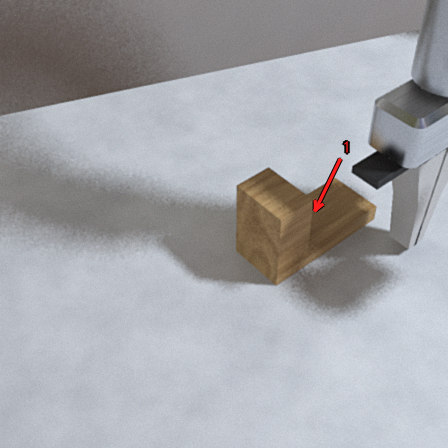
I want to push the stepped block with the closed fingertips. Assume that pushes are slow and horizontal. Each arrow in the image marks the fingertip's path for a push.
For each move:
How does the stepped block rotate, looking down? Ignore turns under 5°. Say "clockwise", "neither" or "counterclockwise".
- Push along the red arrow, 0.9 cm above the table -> clockwise
